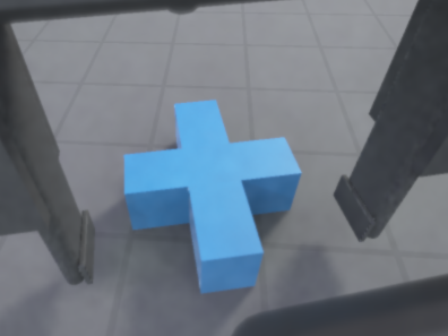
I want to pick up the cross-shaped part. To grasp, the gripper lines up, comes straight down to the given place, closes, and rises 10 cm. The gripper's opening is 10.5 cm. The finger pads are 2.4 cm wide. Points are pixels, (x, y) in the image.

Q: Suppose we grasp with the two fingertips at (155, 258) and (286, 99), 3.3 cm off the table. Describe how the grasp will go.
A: The fingers miss it, and close on air.
